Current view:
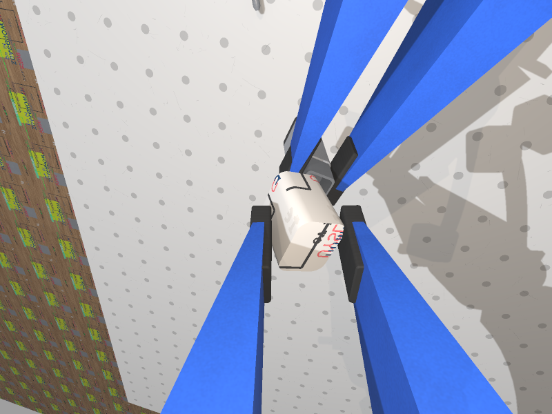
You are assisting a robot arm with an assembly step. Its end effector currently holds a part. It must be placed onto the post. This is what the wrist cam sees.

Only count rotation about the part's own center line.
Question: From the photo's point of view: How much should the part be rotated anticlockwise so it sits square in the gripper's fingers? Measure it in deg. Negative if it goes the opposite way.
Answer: 22

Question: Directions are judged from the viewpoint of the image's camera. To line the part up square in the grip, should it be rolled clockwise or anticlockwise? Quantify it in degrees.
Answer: Anticlockwise, 22 deg
